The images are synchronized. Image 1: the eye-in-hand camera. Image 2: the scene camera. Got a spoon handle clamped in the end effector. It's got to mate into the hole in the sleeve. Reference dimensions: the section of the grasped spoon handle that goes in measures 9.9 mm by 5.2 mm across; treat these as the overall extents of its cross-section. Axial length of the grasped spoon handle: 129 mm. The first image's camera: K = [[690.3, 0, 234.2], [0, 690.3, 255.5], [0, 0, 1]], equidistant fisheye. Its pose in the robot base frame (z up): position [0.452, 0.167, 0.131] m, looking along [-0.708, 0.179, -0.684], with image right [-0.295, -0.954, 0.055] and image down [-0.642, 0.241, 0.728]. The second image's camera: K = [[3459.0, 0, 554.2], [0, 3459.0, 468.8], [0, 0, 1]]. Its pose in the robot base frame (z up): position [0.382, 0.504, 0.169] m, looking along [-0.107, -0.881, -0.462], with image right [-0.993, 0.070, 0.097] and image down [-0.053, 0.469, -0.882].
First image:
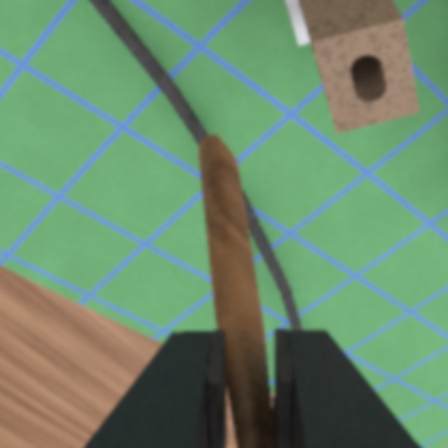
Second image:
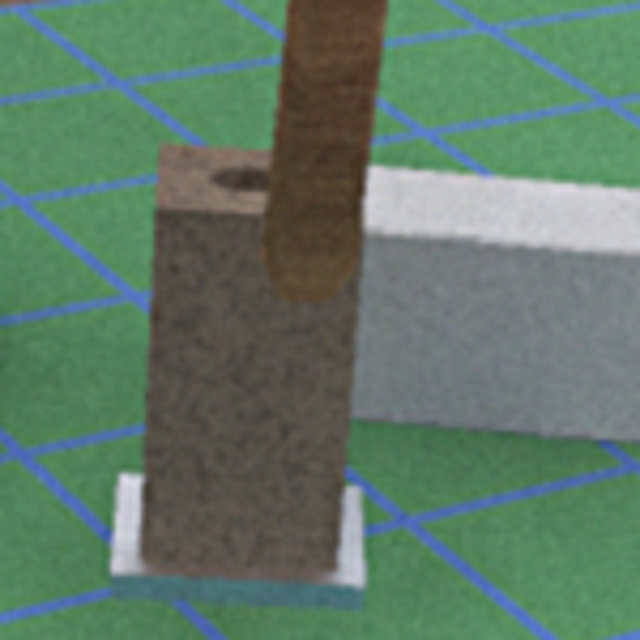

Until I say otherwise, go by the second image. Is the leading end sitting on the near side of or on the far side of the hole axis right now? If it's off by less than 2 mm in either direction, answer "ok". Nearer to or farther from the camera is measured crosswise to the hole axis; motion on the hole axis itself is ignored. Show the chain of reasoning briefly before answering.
The second image: leading end at [305, 295], hole at [261, 181]
The first image: leading end at [216, 144], hole at [368, 79]
Let g be the gap along the axis, d the offset away from the second image's camera, and s the offset to the right in the second image
s ≈ 5.4 mm
In the second image it looks -11.1 mm out along the axis: 0.92 g + 0.39 d = -11.1
In the first image it looks -32.7 mm across the axis (right is positive): 0.99 d - 0.15 s = -32.7
Solving: g = 1.6 mm, d = -32.2 mm
So: near side

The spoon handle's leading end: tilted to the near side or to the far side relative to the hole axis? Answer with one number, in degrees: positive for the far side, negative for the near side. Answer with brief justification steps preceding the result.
Leading end at [305, 295]
20 mm back along its center line: [326, 108]
If it were straight, that would be at [318, 110]
The difference has a component of 2.9 px to the far side
At about 3.85 px/mm, that's 2.9 / 3.85 = 0.8 mm
Its back end leans asin(0.8 / 20) = 2° that way, so its leading end points to the near side
So: -2

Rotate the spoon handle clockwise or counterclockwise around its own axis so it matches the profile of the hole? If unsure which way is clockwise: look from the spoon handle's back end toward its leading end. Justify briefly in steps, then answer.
Across its leading end, its midline runs from [276, 296] to [333, 295]
Matched to the hole, that would run from [275, 293] to [334, 298]
So it's rolled about 16° counterclockwise
So: clockwise

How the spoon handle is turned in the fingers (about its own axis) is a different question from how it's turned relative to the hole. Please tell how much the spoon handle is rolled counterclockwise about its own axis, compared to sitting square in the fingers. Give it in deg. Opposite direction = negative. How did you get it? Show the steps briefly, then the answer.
Across its leading end, its midline runs from [276, 296] to [333, 295]
Square in the fingers, that would run from [276, 290] to [333, 301]
So it's rolled about 32° counterclockwise
So: 32

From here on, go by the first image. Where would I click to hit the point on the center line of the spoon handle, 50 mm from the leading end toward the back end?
[244, 355]

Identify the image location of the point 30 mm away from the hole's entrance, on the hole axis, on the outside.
[406, 179]

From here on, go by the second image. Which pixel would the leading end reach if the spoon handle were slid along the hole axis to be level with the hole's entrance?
[304, 311]

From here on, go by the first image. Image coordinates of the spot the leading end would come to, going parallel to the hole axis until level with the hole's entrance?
[216, 139]

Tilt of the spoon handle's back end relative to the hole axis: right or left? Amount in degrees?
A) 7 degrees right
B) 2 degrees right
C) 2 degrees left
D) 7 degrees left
B

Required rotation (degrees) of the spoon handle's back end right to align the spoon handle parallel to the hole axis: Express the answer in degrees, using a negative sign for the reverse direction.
-2
